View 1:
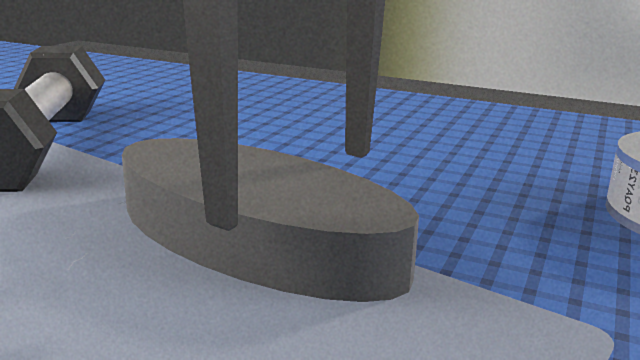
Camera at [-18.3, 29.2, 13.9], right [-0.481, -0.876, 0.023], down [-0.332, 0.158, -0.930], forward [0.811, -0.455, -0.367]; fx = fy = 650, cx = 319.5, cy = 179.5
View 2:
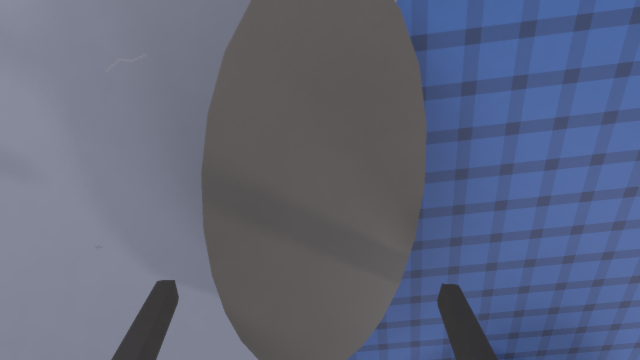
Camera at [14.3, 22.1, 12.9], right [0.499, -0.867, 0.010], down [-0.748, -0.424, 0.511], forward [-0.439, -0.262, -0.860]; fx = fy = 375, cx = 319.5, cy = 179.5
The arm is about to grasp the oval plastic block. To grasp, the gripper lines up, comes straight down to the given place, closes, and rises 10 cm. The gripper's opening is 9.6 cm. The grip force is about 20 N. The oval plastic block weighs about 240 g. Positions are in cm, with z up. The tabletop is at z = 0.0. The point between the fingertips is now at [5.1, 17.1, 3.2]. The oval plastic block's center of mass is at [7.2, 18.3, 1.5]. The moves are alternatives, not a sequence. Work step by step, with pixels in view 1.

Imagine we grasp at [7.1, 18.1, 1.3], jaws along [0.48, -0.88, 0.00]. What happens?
Open fingertips: [188, 251] and [315, 181]
Their height above the table: 1.3 cm
Way in: clear.
The fingers overlap it by 1.7 cm from their tips.
Width at the pads: 7.0 cm
Once gripped, the pads press on it head-on.
Weight: about 240 g
Center of mass: [255, 207], 0.2 cm horizontally from the middle of where it's gripped
The pads can hold that.
Answer: It's held firmly, and lifts cleanly.

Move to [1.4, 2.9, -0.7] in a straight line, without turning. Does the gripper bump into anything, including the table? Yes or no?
Path of the gripper's tip: [299, 185] to [578, 234]
Height above the table: 3.2 cm to -0.7 cm
After 2.1 cm, a finger hits the oval plastic block at [267, 220].
Answer: Yes
